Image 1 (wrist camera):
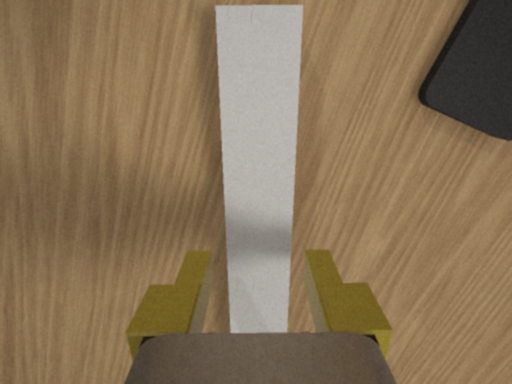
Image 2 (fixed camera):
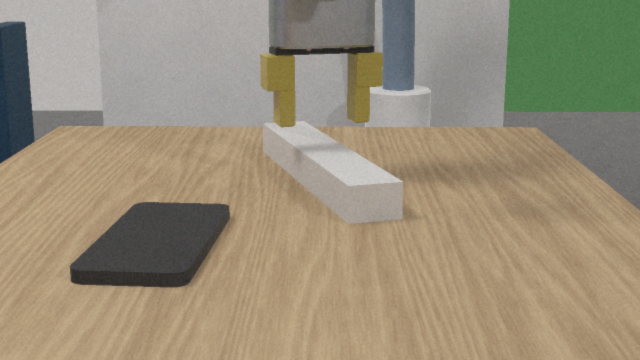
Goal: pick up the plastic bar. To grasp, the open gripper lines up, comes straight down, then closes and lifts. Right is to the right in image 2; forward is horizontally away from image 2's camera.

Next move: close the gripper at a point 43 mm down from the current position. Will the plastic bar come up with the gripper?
Yes.
